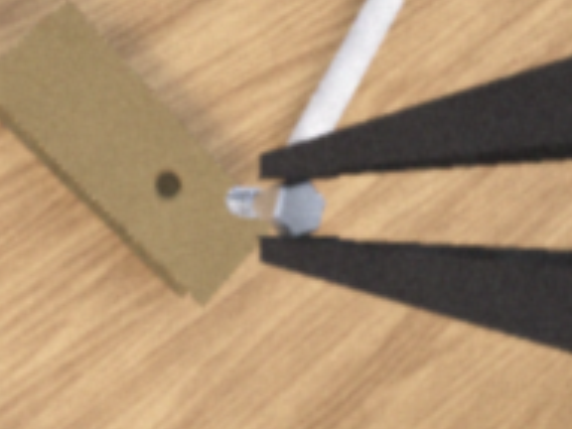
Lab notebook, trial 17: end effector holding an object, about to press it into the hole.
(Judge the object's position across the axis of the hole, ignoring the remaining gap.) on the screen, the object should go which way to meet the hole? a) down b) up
b

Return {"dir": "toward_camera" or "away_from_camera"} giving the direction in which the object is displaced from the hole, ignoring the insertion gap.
{"dir": "away_from_camera"}

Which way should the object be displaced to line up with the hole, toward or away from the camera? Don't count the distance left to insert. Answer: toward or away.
toward

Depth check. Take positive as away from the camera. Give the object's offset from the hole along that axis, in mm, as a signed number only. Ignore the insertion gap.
+7.9
